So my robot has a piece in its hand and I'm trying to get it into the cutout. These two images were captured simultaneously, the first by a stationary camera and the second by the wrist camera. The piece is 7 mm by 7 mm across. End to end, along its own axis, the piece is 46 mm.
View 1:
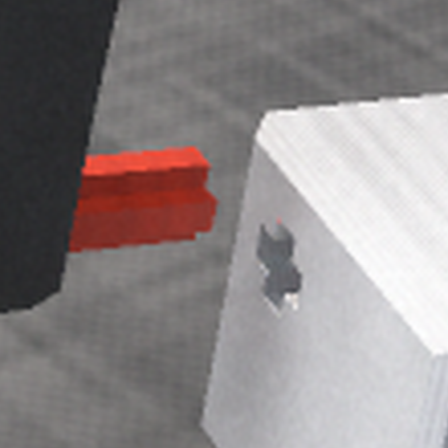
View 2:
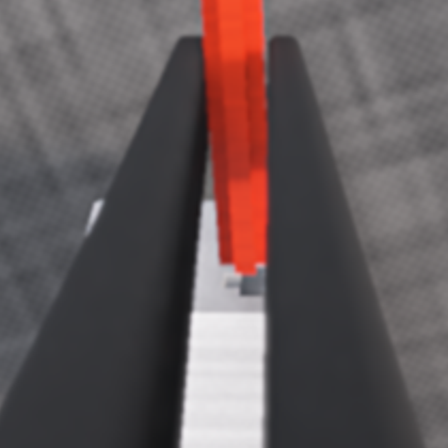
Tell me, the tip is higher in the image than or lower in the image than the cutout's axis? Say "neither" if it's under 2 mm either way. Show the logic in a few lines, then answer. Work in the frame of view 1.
Tip at (194, 193), cutout at (278, 267)
Gap along the axis ≈ 9.1 mm
Pushed straight in, it lands at (297, 182)
Its miss has a component of 82.1 px up in the image
Scale that way ≈ 12.32 px/mm
Offset = 82.1 / 12.32 = 6.7 mm
Answer: higher
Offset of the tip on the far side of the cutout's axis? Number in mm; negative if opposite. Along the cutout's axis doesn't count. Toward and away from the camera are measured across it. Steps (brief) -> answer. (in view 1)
View 1: tip at (194, 193), cutout at (278, 267)
View 2: tip at (245, 258), cutout at (251, 280)
Let g be the gap along the axis, d the offset away from view 1's camera, and s the offset downward in view 1
s ≈ -6.7 mm
In view 1 it looks 5.8 mm out along the axis: 0.9 g + 0.44 d + 0.01 s = 5.8
In view 2 it looks -0.7 mm across the axis (right is positive): 0.84 d - 0.55 s = -0.7
Solving: g = 9.1 mm, d = -5.2 mm
Answer: -5.2
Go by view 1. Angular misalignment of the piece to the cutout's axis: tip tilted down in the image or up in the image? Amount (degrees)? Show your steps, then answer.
Tip at (194, 193)
10 mm back along its center line: (82, 204)
If it were straight, that would be at (79, 205)
The difference has a component of 0.9 px up in the image
At about 12.69 px/mm, that's 0.9 / 12.69 = 0.1 mm
Its tail end leans asin(0.1 / 10) = 1° that way, so its tip points down in the image
Answer: down, 1°
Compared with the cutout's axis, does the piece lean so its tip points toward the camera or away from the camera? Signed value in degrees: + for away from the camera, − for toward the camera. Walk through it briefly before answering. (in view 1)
If it were straight, the piece would be seen about 65° from end-on
It's seen about 62° from end-on
Its tail end leans 65 - 62 = 3° toward the camera, so its tip points away from the camera
Answer: +3
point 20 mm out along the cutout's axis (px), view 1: (53, 292)
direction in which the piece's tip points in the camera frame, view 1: [0.94, -0.07, 0.33]
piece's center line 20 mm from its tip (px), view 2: (238, 126)
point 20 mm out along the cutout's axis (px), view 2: (250, 154)
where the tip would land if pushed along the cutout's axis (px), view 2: (245, 316)
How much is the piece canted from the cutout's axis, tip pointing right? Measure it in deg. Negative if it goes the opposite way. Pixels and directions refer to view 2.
+2
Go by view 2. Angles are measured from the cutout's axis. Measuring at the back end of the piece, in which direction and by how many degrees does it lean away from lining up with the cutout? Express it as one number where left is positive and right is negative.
+2°
